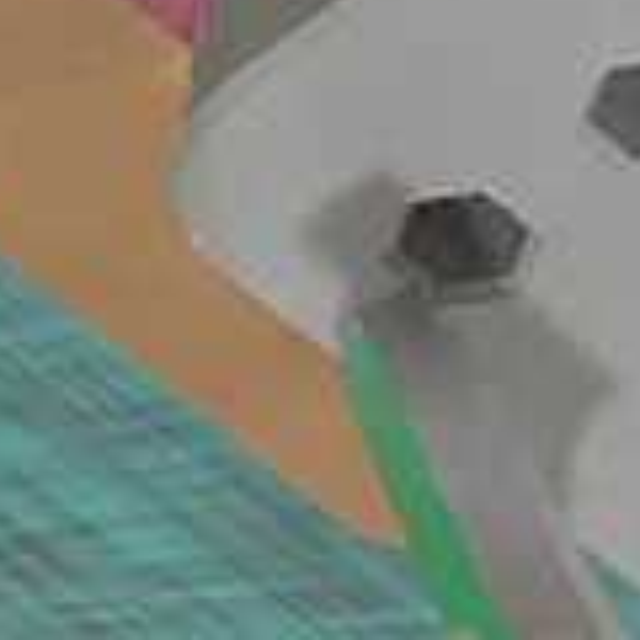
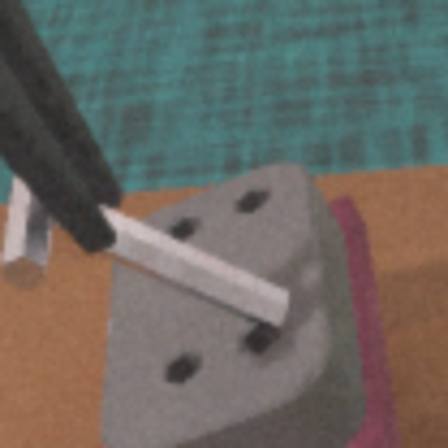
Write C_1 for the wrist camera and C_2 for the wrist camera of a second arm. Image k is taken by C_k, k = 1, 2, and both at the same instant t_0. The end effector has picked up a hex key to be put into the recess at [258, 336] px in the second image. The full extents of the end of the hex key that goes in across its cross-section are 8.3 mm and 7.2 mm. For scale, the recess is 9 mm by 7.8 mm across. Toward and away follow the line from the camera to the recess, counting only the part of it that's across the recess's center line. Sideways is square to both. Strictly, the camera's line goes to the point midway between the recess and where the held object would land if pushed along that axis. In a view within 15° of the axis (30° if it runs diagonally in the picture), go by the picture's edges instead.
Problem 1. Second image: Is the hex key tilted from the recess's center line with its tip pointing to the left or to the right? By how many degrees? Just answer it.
29° right

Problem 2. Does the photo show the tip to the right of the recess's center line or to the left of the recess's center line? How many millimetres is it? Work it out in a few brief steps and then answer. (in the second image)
Tip at (280, 311), recess at (258, 336)
Gap along the axis ≈ 3.3 mm
Pushed straight in, it lands at (287, 323)
Its miss has a component of 31.4 px to the right
Scale that way ≈ 5.18 px/mm
Offset = 31.4 / 5.18 = 6.1 mm
Final answer: 6.1 mm right
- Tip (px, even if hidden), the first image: (395, 345)
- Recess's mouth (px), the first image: (462, 250)
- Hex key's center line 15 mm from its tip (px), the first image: (459, 477)
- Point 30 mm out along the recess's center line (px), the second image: (186, 226)
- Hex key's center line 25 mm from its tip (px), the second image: (169, 261)
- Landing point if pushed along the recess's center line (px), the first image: (398, 300)

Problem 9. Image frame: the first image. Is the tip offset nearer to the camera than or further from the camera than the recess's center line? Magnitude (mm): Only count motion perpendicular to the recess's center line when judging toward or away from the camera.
4.9 mm further

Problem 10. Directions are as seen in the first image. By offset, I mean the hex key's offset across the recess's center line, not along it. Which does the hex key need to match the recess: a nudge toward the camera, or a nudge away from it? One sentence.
It needs a nudge toward the camera.
